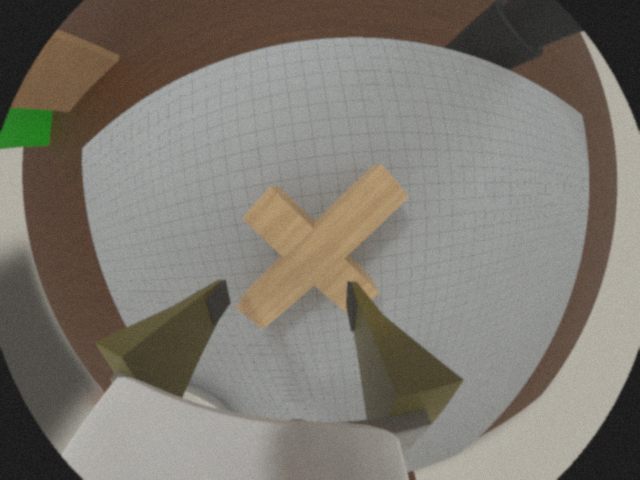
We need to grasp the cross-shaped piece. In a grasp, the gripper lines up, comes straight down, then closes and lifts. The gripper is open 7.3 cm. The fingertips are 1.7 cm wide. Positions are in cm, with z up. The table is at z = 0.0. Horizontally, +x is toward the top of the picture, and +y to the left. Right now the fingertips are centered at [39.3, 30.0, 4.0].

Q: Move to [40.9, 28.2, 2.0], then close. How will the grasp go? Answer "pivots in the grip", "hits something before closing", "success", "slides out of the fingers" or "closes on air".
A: success

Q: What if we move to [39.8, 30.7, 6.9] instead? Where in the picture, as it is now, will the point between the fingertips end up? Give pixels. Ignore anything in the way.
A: [260, 313]

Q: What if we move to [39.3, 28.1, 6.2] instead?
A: [315, 316]
